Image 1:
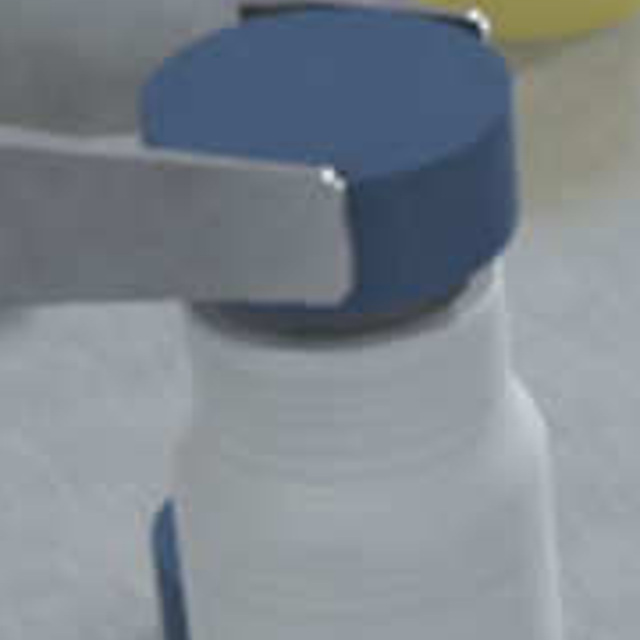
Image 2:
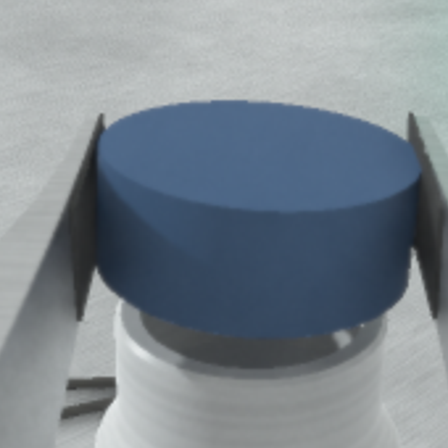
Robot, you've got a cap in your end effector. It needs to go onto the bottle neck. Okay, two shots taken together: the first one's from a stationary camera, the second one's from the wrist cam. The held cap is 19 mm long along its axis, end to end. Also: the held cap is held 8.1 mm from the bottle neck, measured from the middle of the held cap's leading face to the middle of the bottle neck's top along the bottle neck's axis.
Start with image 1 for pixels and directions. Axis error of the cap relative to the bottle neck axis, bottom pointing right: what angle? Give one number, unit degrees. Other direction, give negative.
-1
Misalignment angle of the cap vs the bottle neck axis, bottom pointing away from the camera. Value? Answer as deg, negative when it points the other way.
3
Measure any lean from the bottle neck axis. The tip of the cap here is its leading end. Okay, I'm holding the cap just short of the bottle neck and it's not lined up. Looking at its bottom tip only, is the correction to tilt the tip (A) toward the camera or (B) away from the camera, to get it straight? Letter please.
A
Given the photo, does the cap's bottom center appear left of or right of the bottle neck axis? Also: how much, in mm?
0.0 mm
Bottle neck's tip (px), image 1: (341, 277)
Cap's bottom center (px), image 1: (335, 222)
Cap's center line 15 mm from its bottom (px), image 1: (327, 122)
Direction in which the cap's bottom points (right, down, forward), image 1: [0.01, 0.86, 0.52]
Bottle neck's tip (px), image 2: (251, 310)
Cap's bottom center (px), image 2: (252, 265)
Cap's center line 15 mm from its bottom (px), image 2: (259, 176)
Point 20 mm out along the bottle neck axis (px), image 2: (254, 195)
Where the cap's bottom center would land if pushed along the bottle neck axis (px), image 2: (251, 310)
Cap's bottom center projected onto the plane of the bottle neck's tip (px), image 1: (341, 276)
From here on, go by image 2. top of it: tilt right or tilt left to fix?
left
